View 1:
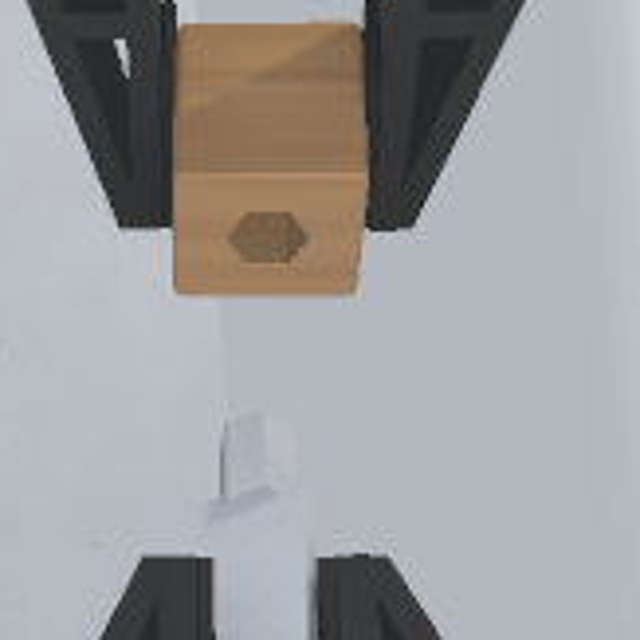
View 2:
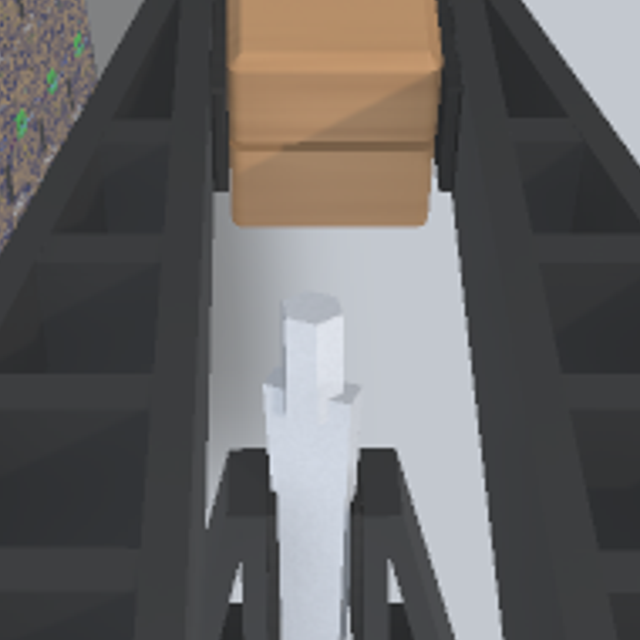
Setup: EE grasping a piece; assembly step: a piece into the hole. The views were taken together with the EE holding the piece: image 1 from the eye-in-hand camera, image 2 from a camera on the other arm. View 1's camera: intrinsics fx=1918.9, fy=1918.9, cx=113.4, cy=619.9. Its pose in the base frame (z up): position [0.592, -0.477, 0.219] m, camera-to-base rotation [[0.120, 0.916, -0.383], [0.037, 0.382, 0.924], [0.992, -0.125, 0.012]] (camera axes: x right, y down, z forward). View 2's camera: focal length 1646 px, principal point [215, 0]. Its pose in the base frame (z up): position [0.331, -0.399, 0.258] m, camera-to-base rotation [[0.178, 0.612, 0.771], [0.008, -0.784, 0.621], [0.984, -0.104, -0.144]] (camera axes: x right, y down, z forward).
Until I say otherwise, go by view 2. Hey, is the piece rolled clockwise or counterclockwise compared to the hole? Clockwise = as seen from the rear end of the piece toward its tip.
counterclockwise
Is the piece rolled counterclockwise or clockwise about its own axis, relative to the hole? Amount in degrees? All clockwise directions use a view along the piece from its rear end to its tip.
counterclockwise, 23 deg
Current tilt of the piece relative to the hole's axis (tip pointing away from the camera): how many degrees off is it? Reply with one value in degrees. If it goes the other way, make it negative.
21
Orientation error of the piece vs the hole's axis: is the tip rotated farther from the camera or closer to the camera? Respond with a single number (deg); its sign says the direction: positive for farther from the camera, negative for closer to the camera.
21
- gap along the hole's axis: 26.3 mm
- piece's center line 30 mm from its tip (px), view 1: [264, 625]
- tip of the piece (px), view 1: [256, 441]
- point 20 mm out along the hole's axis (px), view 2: [323, 278]
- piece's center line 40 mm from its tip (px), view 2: [314, 580]
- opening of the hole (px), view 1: [267, 239]
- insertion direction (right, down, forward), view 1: [0.04, -0.85, 0.53]
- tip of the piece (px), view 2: [311, 307]
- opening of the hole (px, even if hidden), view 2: [327, 160]
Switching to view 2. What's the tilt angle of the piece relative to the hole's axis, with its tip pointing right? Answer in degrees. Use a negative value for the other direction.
-2
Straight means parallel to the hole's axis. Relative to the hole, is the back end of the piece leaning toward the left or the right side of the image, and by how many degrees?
Toward the right side, 2 degrees
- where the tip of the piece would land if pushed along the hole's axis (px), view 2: [315, 156]
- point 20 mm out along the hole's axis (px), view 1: [268, 387]
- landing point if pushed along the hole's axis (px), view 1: [255, 244]
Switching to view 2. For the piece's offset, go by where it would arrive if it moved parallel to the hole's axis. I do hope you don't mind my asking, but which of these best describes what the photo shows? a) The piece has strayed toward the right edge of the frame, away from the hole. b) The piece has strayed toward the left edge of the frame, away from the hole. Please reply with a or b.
b
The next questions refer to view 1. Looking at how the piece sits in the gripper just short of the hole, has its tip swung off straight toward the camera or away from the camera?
Its tip has swung 21° away from the camera.
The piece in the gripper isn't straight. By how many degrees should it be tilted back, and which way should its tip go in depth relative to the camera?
21°, tip toward the camera
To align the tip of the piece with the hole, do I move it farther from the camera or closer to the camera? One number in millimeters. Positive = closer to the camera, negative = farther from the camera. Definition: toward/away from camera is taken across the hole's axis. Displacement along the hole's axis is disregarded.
0.6
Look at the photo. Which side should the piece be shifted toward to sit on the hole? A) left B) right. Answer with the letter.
B
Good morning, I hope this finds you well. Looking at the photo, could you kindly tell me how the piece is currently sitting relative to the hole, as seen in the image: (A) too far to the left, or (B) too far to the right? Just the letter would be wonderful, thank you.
A
